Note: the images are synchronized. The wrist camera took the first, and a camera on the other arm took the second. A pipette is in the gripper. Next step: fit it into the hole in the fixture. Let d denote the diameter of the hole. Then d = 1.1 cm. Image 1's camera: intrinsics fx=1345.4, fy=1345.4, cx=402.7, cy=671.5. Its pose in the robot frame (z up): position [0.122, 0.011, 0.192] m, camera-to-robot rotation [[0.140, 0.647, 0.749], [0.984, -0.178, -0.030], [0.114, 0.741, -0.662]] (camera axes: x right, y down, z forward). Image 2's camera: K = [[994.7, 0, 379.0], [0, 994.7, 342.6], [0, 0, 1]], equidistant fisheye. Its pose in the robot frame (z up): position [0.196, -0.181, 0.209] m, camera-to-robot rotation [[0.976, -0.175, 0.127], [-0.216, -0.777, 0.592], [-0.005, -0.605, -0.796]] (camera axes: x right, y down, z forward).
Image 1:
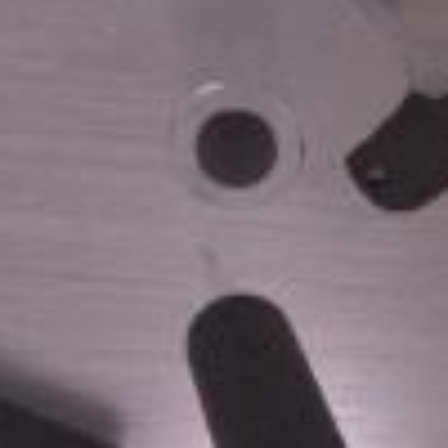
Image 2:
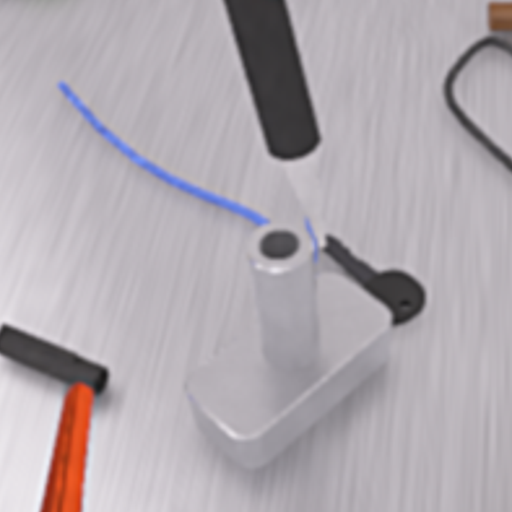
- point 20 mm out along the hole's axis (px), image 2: (272, 189)
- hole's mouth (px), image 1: (236, 149)
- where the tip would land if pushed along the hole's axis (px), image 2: (323, 258)
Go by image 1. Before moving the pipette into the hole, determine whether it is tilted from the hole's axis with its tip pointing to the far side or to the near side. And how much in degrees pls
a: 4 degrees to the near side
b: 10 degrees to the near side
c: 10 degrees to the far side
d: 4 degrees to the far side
c
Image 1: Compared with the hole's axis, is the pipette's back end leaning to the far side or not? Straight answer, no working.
no
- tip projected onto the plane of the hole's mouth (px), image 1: (202, 230)
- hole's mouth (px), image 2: (279, 244)
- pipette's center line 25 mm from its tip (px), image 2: (300, 164)
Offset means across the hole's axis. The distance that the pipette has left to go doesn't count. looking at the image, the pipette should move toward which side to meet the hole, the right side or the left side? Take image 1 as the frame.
the right side
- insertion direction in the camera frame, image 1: [-0.11, -0.74, 0.66]
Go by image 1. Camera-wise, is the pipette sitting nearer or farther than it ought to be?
farther
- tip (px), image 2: (322, 244)
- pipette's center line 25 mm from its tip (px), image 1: (232, 325)
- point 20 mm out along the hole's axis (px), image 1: (241, 228)
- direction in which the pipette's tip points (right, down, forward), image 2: [0.18, 0.69, 0.70]
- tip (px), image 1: (203, 249)
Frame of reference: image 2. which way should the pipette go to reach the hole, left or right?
left
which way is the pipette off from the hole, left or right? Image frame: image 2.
right
